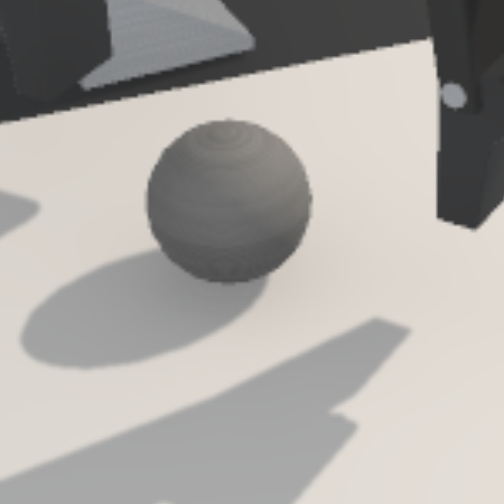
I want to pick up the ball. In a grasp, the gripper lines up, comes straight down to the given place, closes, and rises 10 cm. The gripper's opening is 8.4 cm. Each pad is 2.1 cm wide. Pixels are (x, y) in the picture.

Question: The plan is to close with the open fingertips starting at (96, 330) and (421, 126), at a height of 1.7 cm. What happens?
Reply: It's held firmly, and lifts cleanly.
